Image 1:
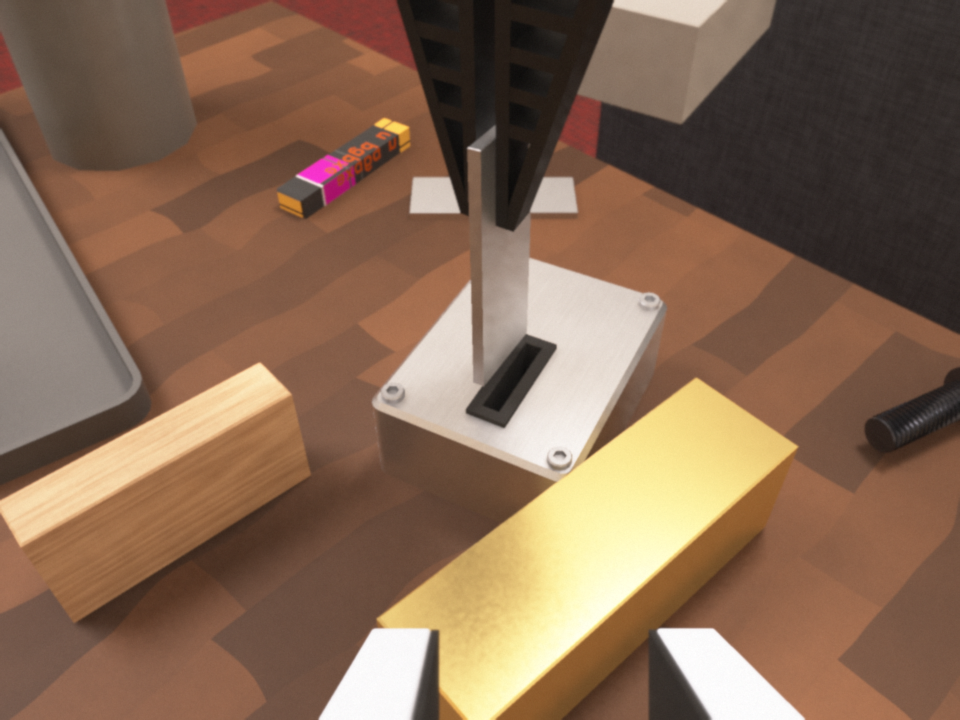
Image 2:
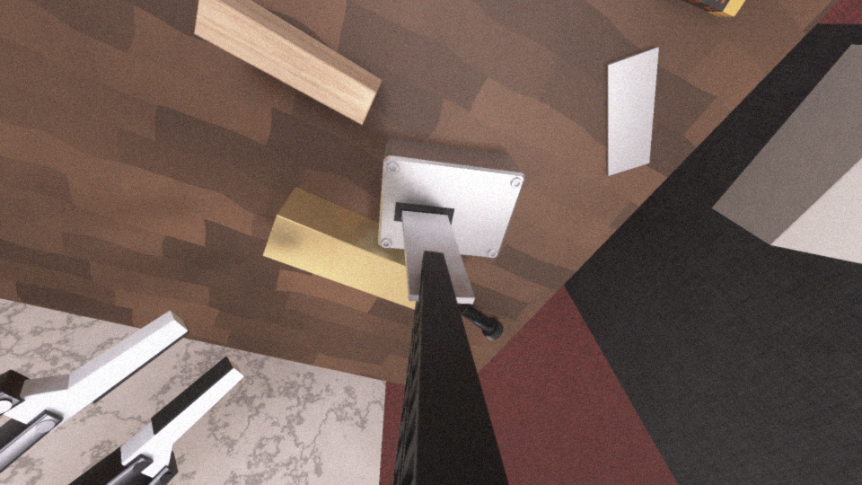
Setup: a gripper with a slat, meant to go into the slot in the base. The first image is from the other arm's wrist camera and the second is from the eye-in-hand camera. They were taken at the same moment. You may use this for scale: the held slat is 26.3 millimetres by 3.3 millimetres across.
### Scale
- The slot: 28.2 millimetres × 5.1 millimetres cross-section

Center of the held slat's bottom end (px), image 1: [501, 357]
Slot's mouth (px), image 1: [513, 375]
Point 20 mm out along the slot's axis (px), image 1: [514, 323]
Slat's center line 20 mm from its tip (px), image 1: [501, 299]
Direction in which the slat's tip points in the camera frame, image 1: [0.01, 0.75, 0.66]
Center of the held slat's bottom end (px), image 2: [424, 215]
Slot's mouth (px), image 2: [424, 215]
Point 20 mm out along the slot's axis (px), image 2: [425, 234]
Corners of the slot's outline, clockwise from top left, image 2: [401, 209], [447, 214], [446, 221], [400, 216]
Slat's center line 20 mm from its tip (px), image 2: [428, 233]
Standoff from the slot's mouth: 6.0 mm
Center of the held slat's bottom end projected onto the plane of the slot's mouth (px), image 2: [424, 210]
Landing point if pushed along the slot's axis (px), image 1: [500, 372]
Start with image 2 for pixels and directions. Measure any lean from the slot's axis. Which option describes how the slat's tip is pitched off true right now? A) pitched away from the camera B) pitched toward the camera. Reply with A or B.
A
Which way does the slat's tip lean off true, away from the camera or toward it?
Away
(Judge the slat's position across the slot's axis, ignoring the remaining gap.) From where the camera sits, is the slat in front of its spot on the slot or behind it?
in front
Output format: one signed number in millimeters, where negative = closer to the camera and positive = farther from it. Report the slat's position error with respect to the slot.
-3.7
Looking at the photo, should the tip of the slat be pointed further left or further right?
It should be pointed further right.
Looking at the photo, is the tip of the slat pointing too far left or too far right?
It's pointing too far left.
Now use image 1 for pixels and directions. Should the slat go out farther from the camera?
No
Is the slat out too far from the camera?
Yes
